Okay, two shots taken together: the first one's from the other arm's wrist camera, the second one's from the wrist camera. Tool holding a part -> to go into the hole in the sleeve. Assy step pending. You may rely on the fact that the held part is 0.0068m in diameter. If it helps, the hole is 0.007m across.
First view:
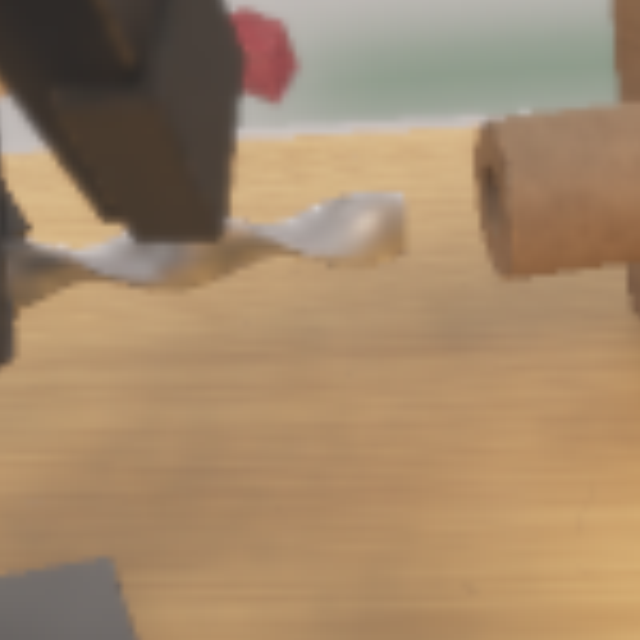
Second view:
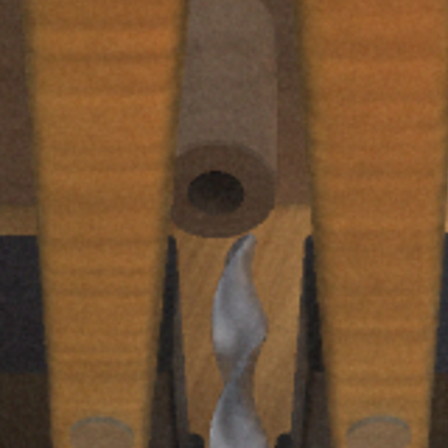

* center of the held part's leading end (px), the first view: (403, 223)
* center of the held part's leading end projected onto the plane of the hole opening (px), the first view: (500, 211)
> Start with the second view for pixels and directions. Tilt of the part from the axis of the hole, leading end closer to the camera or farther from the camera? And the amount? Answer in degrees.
0°
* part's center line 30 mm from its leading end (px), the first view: (74, 266)
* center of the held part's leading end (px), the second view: (240, 253)
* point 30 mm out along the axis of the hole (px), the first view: (171, 241)
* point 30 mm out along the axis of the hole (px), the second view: (212, 395)
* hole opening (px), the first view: (492, 200)
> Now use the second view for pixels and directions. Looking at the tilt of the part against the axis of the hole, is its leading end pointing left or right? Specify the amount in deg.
0°
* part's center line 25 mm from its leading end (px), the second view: (239, 428)
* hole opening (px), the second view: (215, 194)
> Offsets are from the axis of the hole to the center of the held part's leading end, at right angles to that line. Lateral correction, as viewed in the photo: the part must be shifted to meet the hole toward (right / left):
Left
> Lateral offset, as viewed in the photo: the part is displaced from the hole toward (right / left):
Right
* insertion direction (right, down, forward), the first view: [0.96, -0.13, 0.25]
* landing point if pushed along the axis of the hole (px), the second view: (240, 196)
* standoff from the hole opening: 9.0 mm
